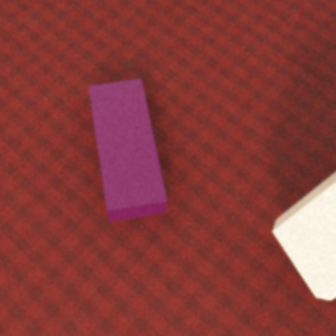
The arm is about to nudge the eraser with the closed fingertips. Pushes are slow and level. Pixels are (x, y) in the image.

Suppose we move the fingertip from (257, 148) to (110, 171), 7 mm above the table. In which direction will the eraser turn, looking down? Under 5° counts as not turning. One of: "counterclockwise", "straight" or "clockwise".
clockwise
